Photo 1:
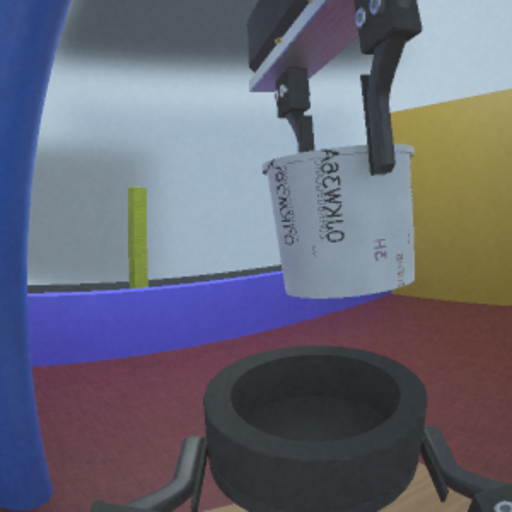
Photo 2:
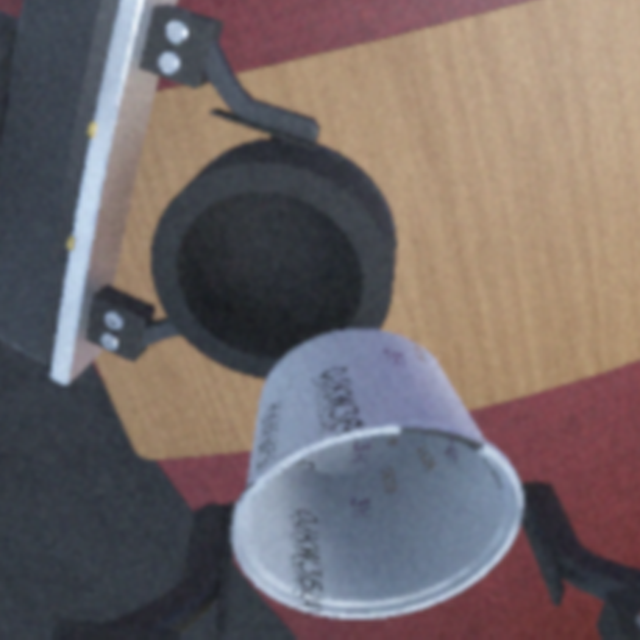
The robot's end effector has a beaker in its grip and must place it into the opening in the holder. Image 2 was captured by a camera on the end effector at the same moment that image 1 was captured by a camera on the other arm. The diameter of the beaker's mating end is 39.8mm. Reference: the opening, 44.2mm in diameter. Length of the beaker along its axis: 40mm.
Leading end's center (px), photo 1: (350, 285)
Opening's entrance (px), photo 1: (315, 391)
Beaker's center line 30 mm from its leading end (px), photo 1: (341, 190)
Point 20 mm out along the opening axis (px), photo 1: (316, 326)
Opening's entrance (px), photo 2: (267, 279)
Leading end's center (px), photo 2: (354, 407)
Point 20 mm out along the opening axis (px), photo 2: (247, 320)
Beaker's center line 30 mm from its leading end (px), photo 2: (373, 498)
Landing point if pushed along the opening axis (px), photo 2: (363, 356)
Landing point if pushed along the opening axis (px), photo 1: (348, 345)

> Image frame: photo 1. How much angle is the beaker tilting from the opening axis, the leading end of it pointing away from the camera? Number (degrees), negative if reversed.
-10

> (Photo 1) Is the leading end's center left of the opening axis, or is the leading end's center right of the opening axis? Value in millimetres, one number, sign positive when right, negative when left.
9.0

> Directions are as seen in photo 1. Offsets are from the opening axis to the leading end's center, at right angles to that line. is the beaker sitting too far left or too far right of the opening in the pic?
too far right

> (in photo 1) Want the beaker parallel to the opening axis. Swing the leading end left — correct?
Yes

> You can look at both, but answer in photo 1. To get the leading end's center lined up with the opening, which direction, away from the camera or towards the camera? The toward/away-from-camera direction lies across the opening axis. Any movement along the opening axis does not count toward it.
Towards

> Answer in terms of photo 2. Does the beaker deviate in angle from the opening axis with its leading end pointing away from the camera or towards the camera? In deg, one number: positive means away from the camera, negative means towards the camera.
4
